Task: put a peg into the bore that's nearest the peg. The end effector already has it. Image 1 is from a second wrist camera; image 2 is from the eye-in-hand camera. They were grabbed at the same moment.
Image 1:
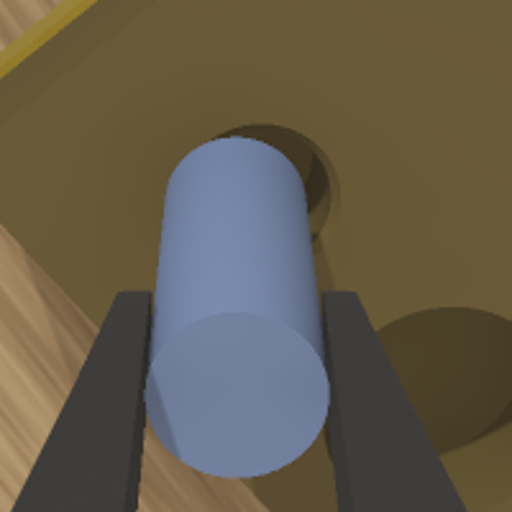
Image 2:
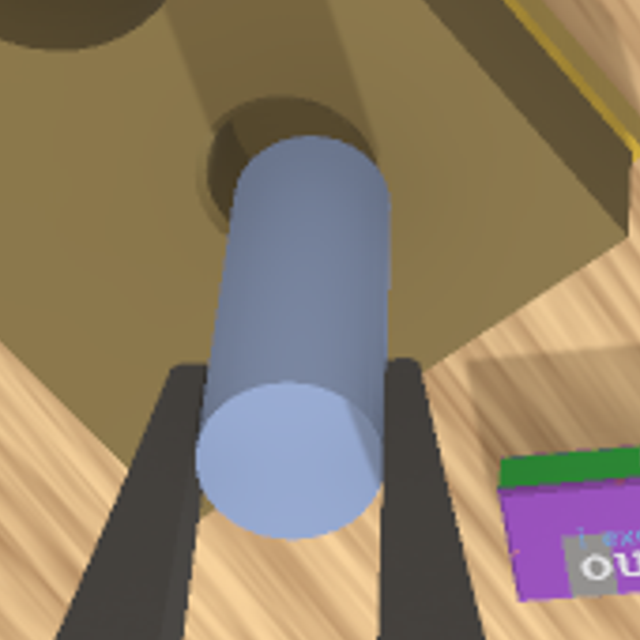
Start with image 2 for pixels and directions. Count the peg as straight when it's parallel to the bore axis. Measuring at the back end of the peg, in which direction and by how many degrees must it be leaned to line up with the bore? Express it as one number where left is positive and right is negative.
+6°
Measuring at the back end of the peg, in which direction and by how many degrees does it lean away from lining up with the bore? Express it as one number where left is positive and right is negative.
-6°
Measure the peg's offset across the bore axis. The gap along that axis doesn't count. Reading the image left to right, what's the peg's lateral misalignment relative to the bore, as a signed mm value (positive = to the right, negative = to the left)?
+3.1 mm
